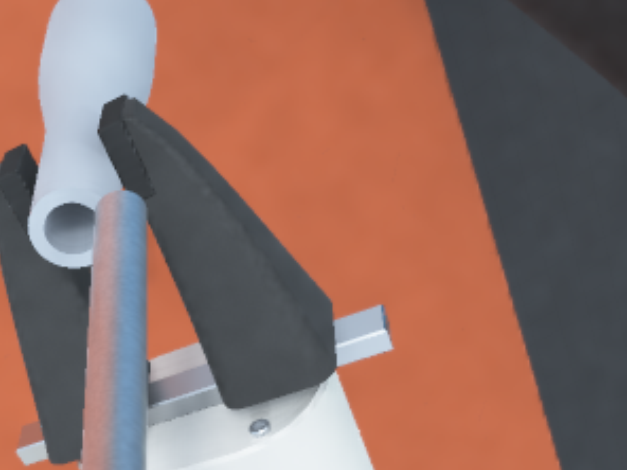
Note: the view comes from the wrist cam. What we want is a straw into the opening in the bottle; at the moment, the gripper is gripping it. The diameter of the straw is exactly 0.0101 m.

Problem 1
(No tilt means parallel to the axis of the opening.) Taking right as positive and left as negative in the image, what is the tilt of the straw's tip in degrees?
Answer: -2.7°
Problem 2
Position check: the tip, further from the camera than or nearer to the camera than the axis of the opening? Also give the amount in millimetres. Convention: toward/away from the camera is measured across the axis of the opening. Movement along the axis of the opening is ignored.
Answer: 6.8 mm nearer
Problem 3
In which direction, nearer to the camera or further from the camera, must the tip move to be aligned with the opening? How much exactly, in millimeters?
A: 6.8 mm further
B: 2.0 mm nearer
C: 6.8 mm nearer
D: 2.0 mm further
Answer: A
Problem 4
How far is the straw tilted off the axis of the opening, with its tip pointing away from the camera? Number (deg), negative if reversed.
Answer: -1.2
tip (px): (120, 214)
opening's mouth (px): (72, 229)
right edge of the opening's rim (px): (101, 232)
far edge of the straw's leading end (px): (117, 236)
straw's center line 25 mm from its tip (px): (118, 298)
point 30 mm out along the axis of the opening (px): (58, 325)
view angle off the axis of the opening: 33.5 degrees
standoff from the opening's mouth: 3.7 mm
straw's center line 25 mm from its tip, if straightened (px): (112, 295)
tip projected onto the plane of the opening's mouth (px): (121, 202)
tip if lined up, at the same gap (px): (71, 240)
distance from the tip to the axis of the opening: 11.2 mm
